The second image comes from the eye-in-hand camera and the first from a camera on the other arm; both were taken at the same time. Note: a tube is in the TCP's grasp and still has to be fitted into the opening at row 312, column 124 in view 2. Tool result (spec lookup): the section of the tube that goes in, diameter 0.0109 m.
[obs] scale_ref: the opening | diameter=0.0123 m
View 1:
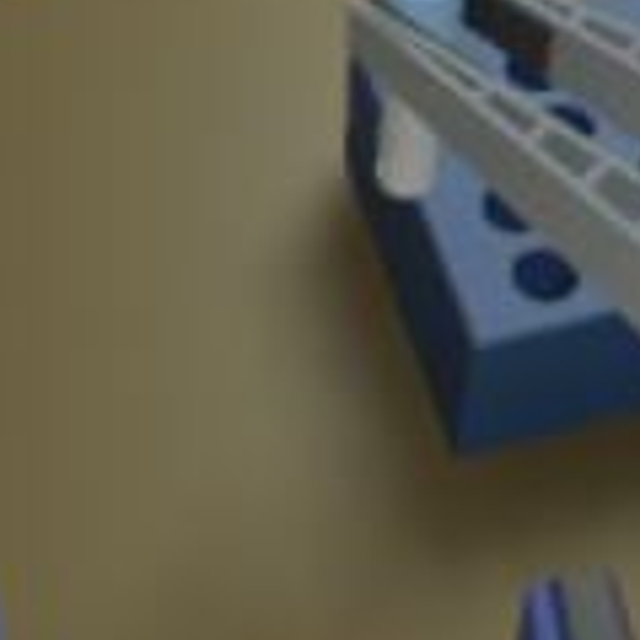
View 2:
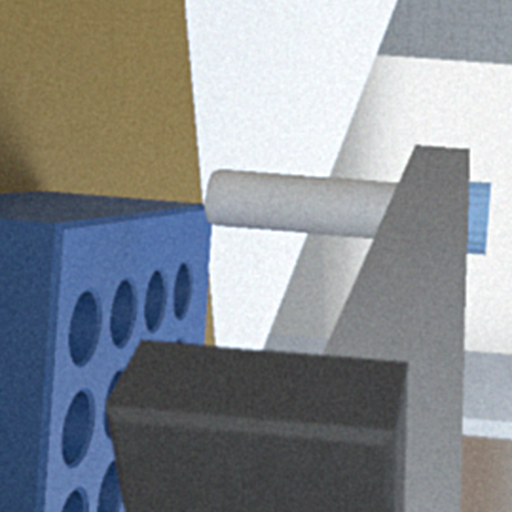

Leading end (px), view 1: (406, 177)
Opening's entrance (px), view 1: (514, 206)
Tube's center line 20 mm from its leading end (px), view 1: (412, 104)
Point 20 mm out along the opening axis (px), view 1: (526, 139)
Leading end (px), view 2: (212, 196)
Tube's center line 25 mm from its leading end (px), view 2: (345, 207)
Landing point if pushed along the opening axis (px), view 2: (135, 190)
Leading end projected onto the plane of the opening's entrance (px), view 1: (401, 226)
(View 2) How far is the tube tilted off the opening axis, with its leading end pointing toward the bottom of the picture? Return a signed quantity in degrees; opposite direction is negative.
0.0
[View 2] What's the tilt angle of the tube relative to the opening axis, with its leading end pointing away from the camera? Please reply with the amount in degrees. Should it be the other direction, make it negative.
0.0
